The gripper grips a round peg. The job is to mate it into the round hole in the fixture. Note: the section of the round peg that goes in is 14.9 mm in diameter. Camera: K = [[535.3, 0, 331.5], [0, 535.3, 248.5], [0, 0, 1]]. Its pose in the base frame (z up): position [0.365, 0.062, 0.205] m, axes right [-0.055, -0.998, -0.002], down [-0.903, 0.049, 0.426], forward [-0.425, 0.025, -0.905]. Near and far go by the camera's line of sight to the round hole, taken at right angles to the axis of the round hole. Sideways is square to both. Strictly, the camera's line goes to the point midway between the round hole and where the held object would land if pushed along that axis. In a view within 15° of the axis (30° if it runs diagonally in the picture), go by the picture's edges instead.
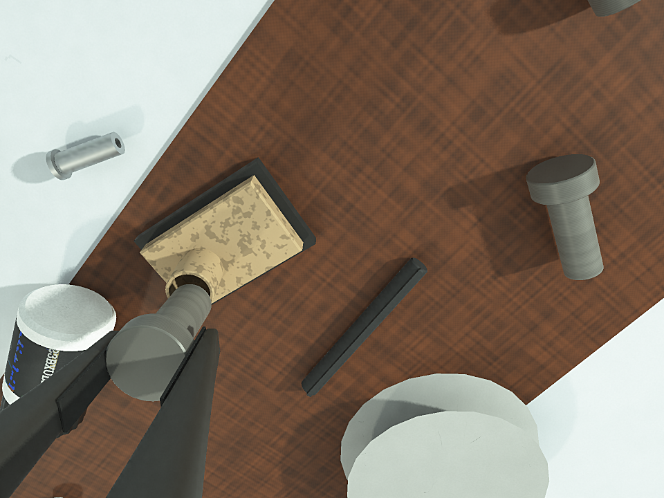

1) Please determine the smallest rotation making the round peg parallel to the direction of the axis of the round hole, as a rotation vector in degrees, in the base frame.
[1, -8, 0]

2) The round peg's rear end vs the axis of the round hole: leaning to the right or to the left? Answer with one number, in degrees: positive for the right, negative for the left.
-5

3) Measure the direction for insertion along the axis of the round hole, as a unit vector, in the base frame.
[0.00, 0.00, -1.00]

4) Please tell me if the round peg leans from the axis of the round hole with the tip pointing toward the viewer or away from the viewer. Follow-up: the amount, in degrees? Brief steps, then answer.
Tip at (191, 303)
30 mm back along its center line: (164, 340)
If it were straight, that would be at (168, 352)
The difference has a component of 9.2 px toward the viewer
At about 2.59 px/mm, that's 9.2 / 2.59 = 3.6 mm
Its rear end leans asin(3.6 / 30) = 7° that way, so its tip points away from the viewer
Answer: Away, 7 degrees

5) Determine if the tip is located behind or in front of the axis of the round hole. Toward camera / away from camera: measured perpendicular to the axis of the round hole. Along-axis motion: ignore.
Behind

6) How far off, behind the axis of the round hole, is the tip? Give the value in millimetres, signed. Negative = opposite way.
3.0

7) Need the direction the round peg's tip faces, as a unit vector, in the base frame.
[-0.15, -0.01, -0.99]

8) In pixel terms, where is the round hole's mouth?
(189, 292)

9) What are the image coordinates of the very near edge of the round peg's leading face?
(199, 286)

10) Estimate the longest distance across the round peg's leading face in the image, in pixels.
41 px

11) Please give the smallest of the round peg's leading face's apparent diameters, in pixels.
36 px

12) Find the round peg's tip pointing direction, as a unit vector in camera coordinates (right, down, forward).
[0.02, -0.29, 0.96]

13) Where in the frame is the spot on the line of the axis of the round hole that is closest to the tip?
(188, 294)

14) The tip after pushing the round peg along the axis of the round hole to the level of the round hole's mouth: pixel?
(192, 301)
